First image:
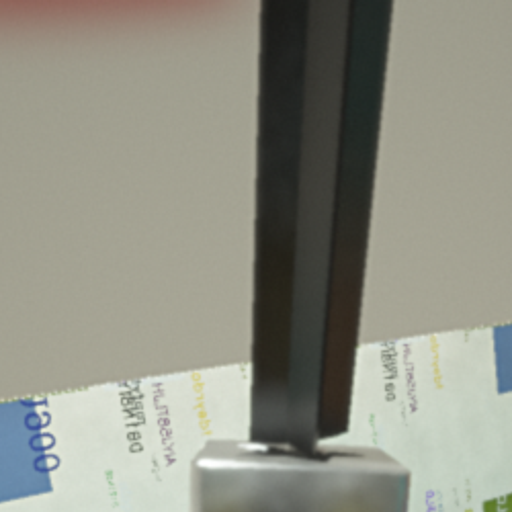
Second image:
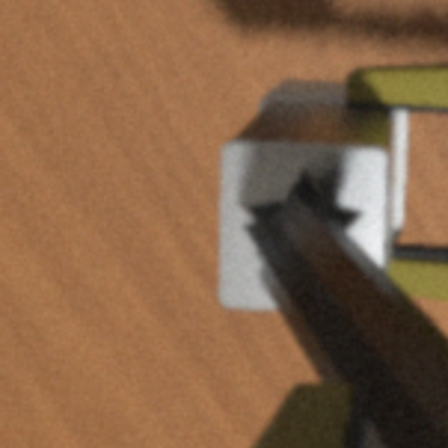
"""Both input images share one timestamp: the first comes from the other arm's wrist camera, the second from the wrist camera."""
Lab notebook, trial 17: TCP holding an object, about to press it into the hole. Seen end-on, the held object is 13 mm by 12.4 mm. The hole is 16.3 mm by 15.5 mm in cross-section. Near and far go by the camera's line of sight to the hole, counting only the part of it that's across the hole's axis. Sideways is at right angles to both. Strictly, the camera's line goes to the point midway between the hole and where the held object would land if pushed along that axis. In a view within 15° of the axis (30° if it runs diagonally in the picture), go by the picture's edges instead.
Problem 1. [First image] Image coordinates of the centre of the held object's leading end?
(294, 435)
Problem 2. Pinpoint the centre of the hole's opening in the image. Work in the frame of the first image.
(297, 452)
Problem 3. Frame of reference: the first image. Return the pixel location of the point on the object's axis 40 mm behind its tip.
(316, 62)
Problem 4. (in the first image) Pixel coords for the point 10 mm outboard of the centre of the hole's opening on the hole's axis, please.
(301, 370)
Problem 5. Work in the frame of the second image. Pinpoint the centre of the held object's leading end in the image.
(287, 235)
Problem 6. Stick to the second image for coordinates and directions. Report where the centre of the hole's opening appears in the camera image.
(303, 229)
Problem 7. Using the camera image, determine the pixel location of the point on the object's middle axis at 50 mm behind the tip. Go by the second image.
(404, 386)
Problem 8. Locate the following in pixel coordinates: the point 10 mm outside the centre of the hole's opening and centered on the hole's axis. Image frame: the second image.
(293, 250)
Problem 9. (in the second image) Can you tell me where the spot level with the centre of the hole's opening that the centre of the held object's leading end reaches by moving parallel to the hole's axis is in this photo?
(289, 231)
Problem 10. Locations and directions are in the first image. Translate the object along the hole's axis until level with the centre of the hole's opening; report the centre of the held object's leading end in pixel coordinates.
(293, 450)
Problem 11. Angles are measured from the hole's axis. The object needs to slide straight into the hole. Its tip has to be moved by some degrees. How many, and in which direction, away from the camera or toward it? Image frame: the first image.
20 degrees, toward the camera.
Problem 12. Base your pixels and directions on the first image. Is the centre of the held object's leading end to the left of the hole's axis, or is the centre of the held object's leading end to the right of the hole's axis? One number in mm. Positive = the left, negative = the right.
0.5
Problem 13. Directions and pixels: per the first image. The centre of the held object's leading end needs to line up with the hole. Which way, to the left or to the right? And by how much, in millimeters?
Right, 0.5 mm
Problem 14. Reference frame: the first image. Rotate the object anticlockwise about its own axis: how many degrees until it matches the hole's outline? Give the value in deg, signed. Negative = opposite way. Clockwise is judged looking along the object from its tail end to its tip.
0
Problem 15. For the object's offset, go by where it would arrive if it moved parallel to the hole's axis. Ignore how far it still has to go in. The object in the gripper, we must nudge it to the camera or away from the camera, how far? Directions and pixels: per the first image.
To the camera, 1.8 mm.
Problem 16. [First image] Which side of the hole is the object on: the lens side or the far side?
the far side
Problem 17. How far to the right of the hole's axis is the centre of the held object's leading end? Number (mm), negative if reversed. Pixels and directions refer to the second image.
-1.5
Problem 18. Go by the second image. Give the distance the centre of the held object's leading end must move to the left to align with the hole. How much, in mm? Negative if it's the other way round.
-1.5
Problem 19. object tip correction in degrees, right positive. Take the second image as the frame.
19
